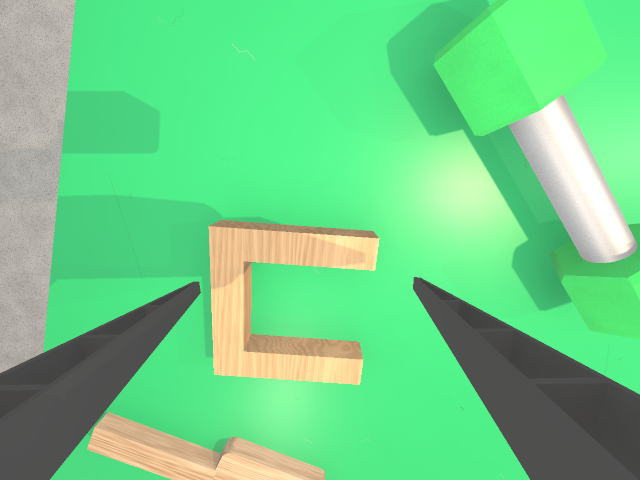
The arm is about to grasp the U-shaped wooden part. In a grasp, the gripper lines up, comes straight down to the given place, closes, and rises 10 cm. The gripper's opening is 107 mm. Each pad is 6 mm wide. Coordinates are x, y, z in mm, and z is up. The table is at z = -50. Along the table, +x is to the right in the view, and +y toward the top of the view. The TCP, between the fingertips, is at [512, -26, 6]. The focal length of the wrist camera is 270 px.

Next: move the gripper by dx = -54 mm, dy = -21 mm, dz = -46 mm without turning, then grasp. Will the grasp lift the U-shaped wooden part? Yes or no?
Yes

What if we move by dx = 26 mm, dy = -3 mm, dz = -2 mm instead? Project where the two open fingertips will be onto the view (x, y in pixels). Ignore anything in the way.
[252, 291] and [462, 287]

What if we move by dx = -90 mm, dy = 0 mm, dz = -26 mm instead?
[71, 267] and [247, 264]
